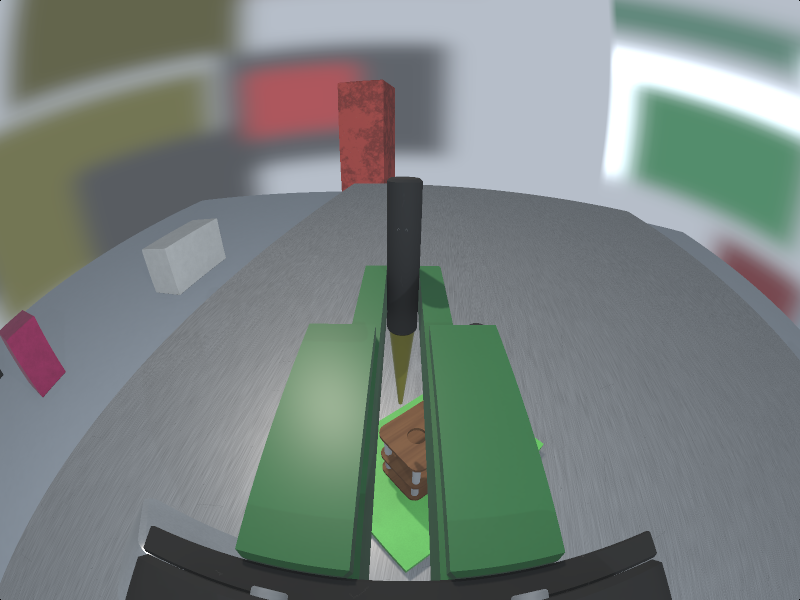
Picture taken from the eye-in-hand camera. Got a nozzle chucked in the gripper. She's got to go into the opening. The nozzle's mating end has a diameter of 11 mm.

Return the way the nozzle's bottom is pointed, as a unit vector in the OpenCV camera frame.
[-0.01, 0.88, 0.47]
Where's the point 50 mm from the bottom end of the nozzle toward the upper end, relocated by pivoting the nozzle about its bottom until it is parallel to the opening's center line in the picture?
[400, 326]
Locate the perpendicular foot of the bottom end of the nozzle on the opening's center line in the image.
[419, 400]
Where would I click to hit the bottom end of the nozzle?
[400, 402]
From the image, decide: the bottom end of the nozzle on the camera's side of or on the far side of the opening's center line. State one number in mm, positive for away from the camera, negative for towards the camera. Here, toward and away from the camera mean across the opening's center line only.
-2.4
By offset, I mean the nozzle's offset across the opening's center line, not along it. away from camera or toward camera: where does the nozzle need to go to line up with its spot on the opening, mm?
away from camera, 2.4 mm
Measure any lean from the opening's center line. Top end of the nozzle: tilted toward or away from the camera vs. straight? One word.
away
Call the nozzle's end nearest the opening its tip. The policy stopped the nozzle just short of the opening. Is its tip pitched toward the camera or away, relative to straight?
Its tip is pitched toward the camera.
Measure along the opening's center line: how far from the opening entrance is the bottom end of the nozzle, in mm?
34.9 mm
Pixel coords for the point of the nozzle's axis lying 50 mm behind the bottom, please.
[402, 321]
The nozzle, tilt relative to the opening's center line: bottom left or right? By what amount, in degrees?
0°
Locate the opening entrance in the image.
[416, 435]
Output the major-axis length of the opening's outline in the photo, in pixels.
20 px
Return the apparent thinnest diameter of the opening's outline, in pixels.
16 px
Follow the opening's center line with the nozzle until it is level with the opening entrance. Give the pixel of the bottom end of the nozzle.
[400, 438]
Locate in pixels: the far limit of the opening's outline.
[417, 427]
